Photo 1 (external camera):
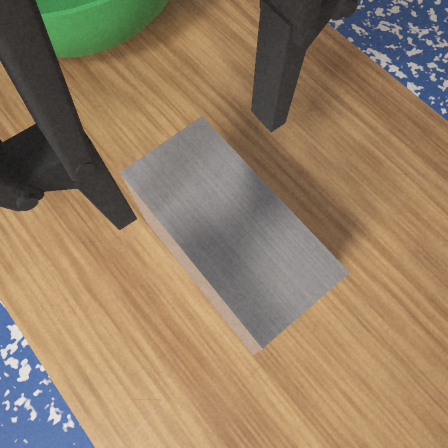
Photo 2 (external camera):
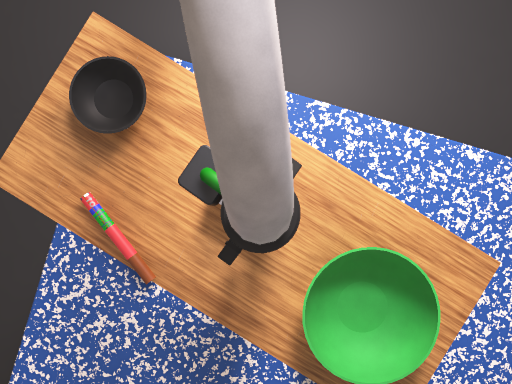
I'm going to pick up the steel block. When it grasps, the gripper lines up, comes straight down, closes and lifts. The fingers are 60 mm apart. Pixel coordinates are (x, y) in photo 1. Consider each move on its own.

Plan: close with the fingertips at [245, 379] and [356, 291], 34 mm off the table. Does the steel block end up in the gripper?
No

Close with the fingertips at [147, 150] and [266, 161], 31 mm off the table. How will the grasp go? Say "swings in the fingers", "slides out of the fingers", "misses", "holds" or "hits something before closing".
slides out of the fingers

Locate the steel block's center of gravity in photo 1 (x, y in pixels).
[228, 242]
